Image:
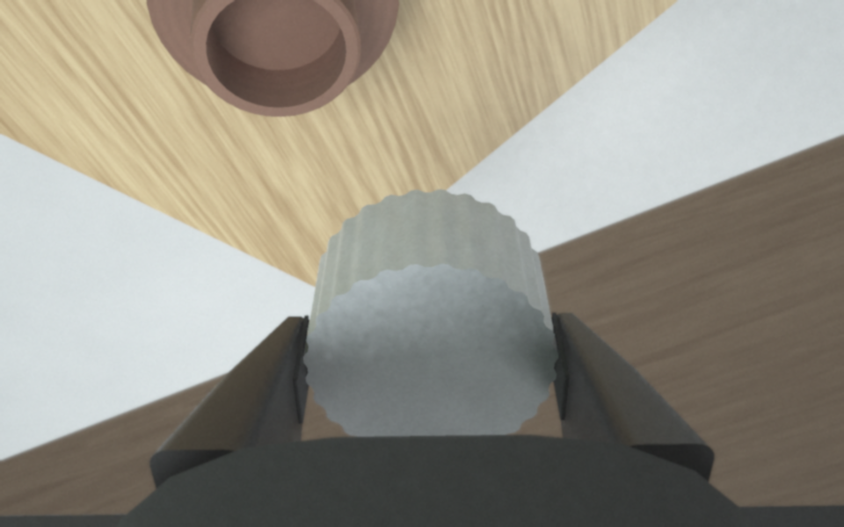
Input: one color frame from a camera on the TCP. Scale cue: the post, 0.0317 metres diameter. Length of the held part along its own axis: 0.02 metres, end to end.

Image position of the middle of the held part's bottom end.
(429, 286)

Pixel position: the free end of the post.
(277, 52)

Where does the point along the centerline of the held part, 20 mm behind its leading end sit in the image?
(430, 366)

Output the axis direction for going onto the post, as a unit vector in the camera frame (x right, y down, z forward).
[-0.13, -0.74, 0.66]

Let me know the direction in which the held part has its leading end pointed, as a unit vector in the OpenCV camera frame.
[-0.01, -0.57, 0.82]

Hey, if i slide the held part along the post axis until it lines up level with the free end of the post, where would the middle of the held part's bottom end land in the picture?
(398, 106)

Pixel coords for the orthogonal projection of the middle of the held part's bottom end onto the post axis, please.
(282, 238)

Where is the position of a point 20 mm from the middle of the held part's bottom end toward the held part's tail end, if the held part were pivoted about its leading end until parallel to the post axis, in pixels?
(447, 386)

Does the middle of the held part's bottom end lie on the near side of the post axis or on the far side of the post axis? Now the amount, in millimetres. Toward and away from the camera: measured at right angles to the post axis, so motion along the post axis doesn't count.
Far side, 15 mm

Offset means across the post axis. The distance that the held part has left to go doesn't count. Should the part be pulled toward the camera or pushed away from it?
pulled

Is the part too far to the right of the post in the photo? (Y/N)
Y

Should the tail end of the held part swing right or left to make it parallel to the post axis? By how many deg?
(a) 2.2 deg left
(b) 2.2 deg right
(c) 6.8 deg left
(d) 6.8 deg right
d

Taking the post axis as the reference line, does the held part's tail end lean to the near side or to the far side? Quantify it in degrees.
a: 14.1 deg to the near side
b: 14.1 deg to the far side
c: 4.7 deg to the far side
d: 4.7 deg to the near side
a

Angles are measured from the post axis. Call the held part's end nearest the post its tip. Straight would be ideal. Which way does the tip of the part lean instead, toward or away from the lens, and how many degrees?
Away from the lens, 14.1°
